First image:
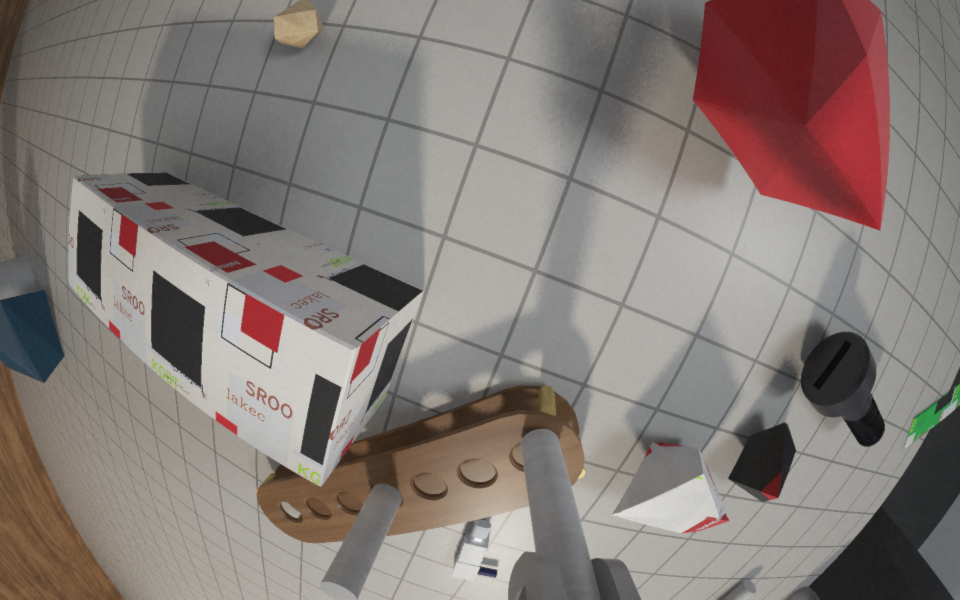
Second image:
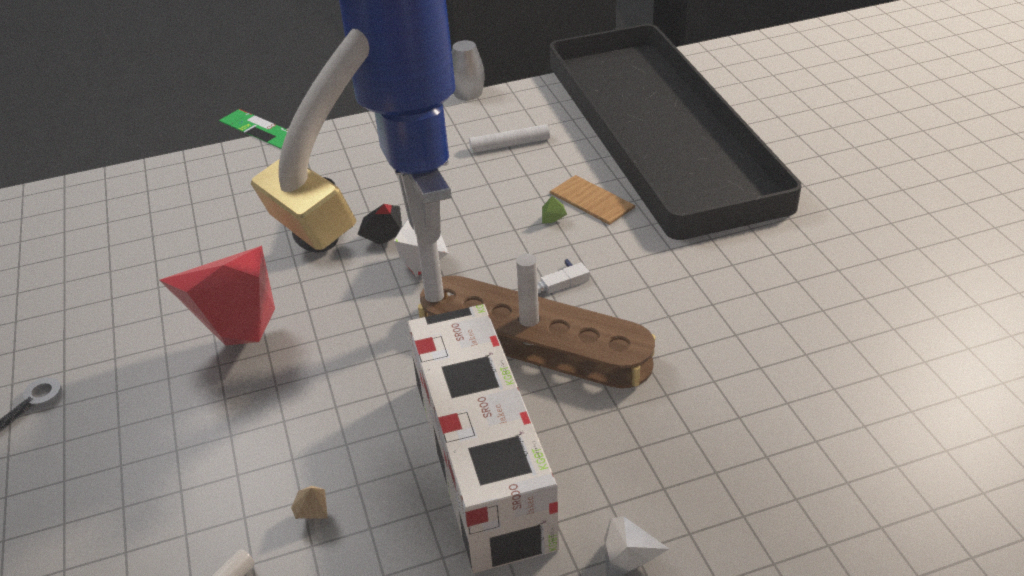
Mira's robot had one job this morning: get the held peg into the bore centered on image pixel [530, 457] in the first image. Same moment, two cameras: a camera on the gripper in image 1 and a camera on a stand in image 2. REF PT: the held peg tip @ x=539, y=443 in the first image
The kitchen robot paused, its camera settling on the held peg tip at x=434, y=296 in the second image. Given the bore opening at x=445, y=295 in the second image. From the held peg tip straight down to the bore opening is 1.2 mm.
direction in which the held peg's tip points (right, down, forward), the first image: [0.00, -0.29, 0.96]
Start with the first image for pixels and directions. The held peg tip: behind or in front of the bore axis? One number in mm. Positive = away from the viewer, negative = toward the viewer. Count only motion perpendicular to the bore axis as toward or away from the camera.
-6
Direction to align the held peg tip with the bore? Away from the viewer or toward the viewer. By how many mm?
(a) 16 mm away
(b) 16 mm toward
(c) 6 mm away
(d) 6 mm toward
c
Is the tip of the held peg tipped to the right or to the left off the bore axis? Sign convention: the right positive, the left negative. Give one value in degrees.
-7
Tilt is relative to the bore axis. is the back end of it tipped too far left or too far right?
right
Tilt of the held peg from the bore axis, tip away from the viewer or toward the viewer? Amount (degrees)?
toward, 4 deg
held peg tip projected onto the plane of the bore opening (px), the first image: x=539, y=441
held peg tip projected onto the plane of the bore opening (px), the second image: x=434, y=298
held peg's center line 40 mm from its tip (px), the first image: x=562, y=557
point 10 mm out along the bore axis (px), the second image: x=443, y=282
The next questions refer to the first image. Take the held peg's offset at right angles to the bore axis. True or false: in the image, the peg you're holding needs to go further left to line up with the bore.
True
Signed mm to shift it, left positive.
3 mm
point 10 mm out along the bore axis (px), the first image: x=530, y=478
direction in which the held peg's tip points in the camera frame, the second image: [0.08, 0.84, 0.54]
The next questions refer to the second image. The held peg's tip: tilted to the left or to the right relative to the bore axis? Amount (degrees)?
right, 1 deg
